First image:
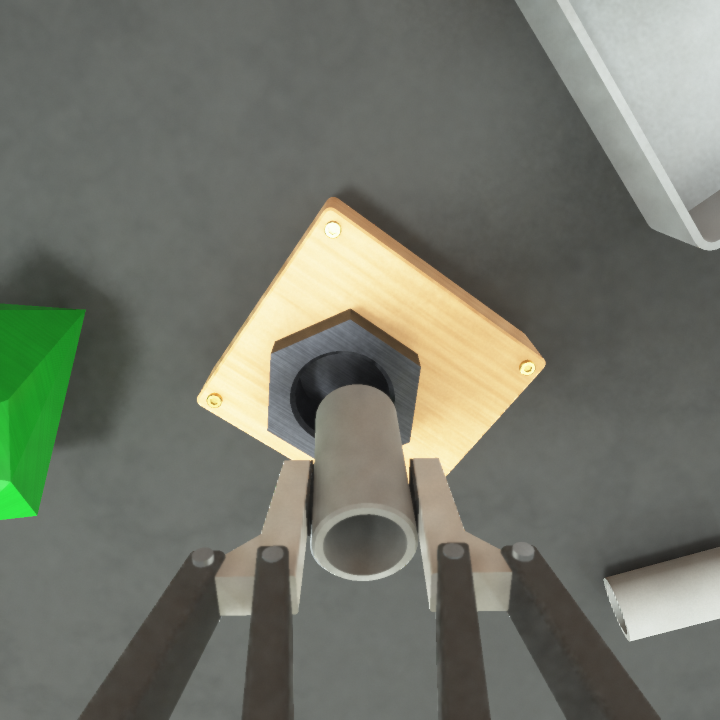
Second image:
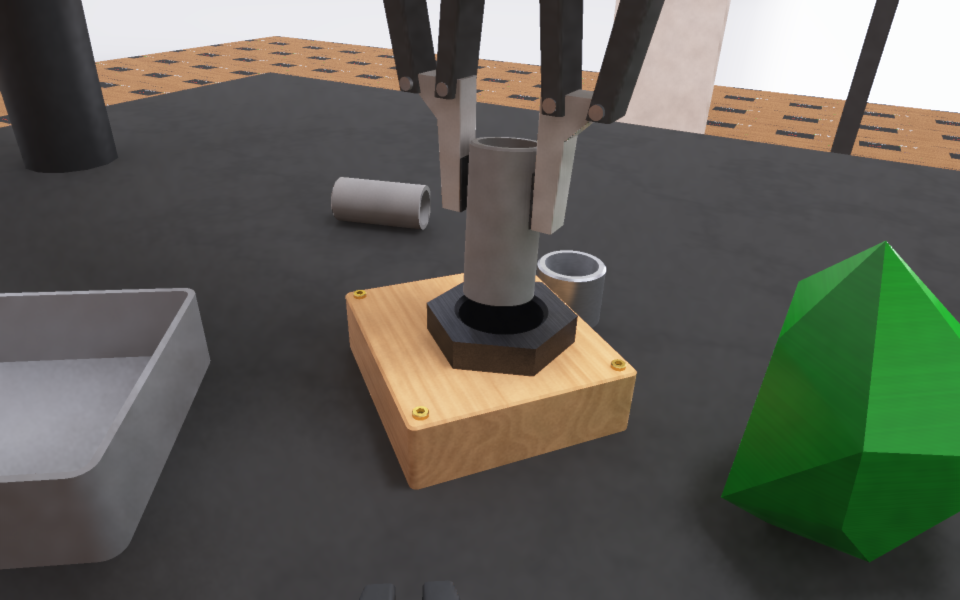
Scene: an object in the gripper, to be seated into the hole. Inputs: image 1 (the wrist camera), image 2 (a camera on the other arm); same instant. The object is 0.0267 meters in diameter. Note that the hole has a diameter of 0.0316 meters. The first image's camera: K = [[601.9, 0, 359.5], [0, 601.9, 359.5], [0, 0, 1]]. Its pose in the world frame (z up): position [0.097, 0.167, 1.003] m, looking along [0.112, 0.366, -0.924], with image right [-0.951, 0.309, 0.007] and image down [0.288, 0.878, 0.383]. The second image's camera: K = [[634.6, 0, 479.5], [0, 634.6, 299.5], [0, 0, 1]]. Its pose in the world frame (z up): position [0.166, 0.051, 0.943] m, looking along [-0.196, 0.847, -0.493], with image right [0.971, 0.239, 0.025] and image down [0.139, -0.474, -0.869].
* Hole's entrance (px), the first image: [342, 399]
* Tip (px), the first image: [356, 419]
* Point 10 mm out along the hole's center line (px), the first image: [341, 413]
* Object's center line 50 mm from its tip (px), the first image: [364, 530]
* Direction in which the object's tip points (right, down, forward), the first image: [-0.04, -0.49, 0.87]
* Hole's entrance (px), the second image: [501, 309]
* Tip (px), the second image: [498, 292]
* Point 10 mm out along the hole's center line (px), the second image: [502, 285]
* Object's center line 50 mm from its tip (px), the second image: [507, 158]
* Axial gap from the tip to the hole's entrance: 3.3 mm
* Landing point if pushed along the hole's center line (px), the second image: [498, 299]
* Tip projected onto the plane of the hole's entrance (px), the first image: [356, 414]
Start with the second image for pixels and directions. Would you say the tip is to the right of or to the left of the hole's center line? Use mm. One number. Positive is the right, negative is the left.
-1.4
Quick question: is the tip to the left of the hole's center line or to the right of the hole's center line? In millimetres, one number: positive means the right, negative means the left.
-1.4
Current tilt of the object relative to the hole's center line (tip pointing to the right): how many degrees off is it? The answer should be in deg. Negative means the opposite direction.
-1
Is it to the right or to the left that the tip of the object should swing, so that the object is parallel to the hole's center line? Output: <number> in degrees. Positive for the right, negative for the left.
1
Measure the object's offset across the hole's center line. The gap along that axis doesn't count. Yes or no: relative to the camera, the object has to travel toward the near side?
Yes
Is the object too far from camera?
Yes
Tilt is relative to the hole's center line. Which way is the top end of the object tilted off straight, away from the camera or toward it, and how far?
Away from the camera, 7 degrees
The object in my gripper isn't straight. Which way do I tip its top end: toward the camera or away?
Toward the camera.
